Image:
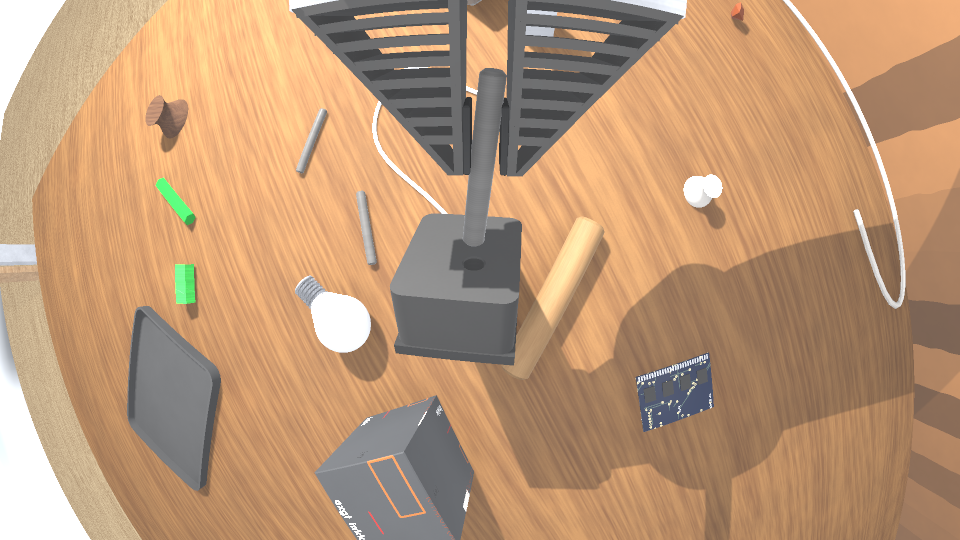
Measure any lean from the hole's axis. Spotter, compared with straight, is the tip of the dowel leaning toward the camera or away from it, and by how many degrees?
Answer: Away from the camera, 5°
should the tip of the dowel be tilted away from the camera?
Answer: no
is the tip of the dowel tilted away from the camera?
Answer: yes
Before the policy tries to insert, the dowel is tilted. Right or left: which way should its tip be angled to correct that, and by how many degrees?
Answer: Right, 5 degrees
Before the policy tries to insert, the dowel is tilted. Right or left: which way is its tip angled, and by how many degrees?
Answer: Left, 5 degrees
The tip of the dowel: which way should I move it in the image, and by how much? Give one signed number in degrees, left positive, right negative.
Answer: -5°
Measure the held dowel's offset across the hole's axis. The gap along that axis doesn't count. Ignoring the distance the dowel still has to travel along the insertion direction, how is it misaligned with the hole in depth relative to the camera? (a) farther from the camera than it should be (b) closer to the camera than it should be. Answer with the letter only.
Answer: b
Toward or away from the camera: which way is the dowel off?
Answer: Toward the camera
